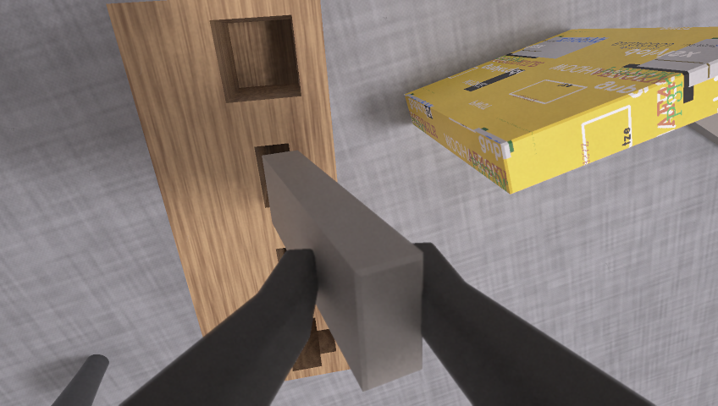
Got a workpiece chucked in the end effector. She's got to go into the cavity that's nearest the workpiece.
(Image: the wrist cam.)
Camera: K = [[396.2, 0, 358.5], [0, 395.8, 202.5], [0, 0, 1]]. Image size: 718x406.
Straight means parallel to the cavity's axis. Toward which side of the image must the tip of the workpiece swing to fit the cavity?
Right

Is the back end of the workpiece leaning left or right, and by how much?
Right, 13°

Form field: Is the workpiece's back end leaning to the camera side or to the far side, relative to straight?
The back end leans 4° to the camera side.

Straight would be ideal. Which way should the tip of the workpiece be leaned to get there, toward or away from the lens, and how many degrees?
Toward the lens, 4°

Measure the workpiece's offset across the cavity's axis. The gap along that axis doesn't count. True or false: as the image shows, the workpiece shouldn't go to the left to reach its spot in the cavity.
False

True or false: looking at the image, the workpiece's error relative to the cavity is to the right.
True

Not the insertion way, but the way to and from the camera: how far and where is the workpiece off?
2.6 mm too close to the camera

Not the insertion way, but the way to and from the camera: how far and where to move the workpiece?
2.6 mm farther from the camera
